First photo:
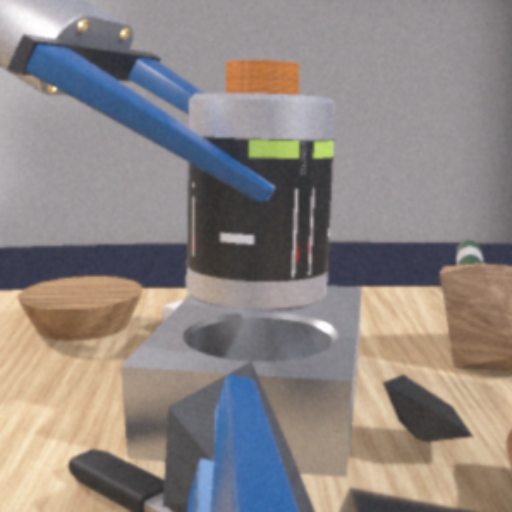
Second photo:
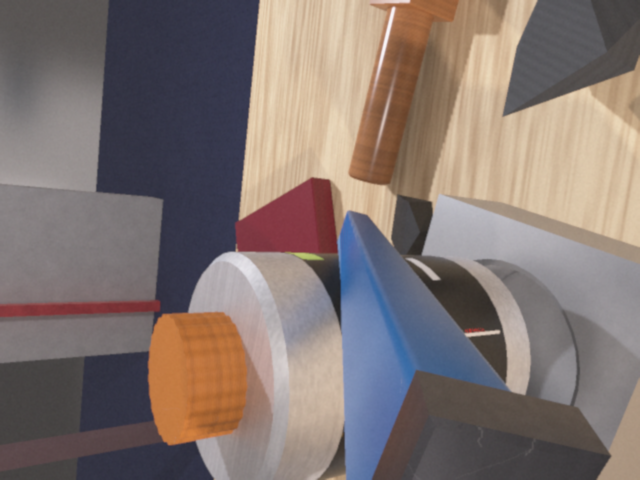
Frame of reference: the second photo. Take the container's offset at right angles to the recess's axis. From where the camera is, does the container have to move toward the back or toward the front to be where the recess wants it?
back

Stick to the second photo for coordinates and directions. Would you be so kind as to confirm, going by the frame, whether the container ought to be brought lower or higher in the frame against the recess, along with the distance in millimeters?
Lower, 3.8 mm

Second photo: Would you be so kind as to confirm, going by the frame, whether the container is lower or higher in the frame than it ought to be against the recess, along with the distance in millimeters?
Higher, 3.8 mm

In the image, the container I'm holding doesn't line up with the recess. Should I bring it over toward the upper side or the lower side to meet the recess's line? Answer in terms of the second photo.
lower

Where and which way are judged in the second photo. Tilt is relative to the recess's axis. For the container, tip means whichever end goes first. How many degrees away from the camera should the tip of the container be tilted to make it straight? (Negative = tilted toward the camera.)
2°

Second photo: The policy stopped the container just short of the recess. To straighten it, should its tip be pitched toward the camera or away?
Its tip should be pitched away from the camera.
